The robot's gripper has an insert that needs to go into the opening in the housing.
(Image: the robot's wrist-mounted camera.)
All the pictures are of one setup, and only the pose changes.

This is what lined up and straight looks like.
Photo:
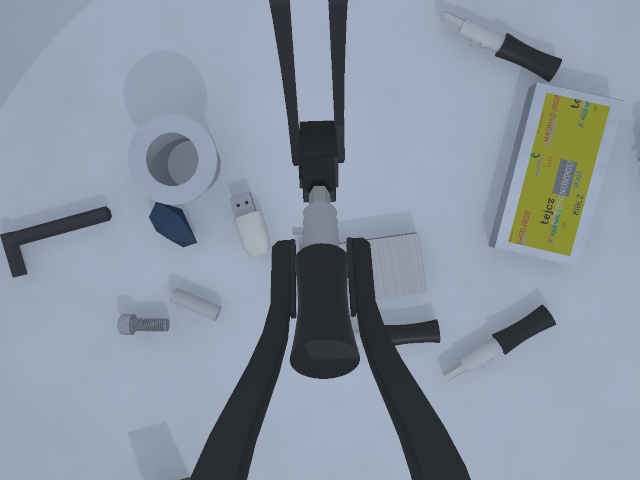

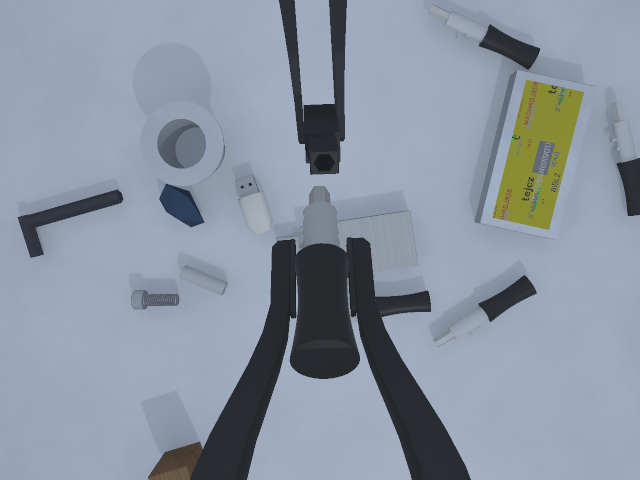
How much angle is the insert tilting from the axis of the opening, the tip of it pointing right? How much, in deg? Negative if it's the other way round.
+1
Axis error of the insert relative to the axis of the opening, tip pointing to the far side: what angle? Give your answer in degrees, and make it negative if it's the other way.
+1
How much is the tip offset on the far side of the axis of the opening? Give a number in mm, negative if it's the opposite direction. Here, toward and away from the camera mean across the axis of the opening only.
-3
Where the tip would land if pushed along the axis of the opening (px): x=316, y=156
